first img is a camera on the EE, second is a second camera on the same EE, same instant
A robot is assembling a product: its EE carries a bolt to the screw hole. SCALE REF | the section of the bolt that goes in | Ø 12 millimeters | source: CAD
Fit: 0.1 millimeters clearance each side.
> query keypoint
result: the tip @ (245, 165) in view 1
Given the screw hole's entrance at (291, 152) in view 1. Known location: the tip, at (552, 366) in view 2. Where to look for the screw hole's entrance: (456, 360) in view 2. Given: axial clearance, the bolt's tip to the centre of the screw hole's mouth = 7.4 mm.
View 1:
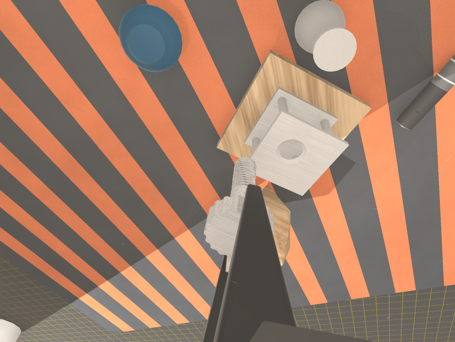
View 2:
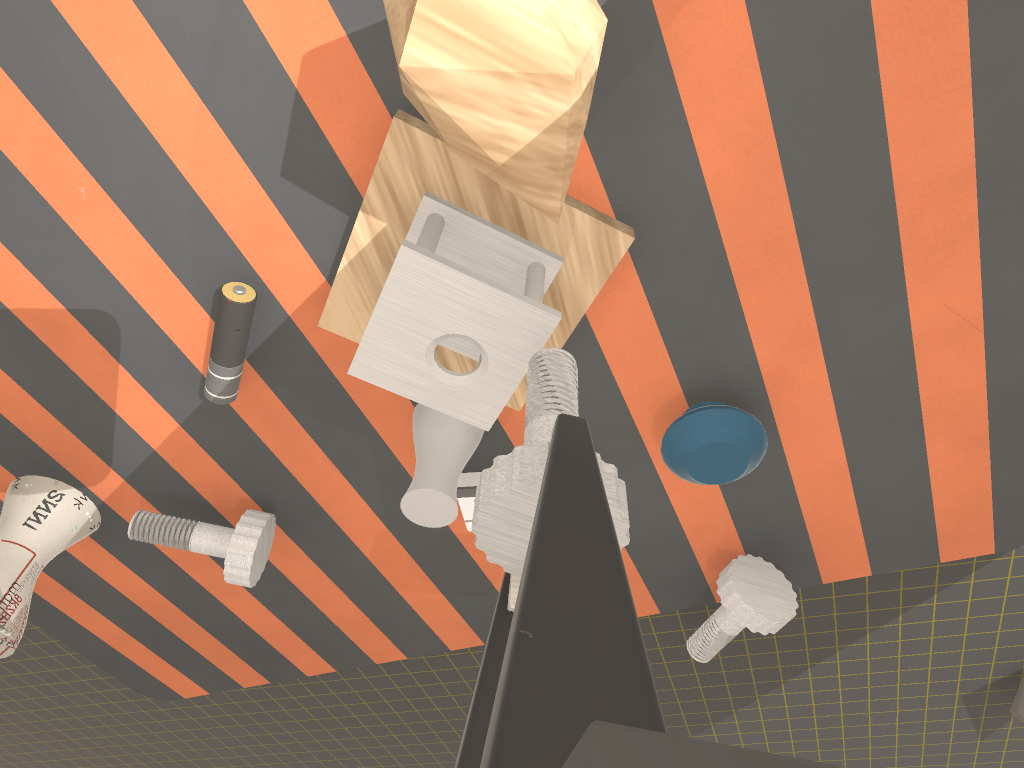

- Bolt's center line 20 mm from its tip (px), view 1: (243, 189)
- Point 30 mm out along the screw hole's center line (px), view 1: (296, 188)
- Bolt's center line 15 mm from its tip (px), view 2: (552, 408)
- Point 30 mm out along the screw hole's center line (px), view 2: (437, 441)
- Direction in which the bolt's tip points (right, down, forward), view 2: [0.05, -0.64, 0.77]
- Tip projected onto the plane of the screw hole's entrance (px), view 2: (553, 348)
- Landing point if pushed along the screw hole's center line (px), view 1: (245, 157)

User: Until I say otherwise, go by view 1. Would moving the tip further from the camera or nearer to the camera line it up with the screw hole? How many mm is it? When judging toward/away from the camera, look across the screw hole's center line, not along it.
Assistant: 2.1 mm nearer

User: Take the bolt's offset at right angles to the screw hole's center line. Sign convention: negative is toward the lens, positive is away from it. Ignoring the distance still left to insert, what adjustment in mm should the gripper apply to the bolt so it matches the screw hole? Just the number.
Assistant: -2.1

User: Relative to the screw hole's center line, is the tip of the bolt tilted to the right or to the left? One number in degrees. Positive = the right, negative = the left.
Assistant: 1

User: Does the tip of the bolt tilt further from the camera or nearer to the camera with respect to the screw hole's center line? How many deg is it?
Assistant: 2° further

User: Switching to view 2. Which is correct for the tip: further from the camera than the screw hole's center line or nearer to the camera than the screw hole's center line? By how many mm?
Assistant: 8.2 mm nearer

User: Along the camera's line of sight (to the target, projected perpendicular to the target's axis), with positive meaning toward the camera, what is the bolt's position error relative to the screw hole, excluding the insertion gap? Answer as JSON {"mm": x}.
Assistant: {"mm": 8.2}

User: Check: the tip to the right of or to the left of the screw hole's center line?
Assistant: Right

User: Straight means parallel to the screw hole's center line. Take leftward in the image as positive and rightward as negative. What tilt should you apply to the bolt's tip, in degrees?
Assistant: -2°
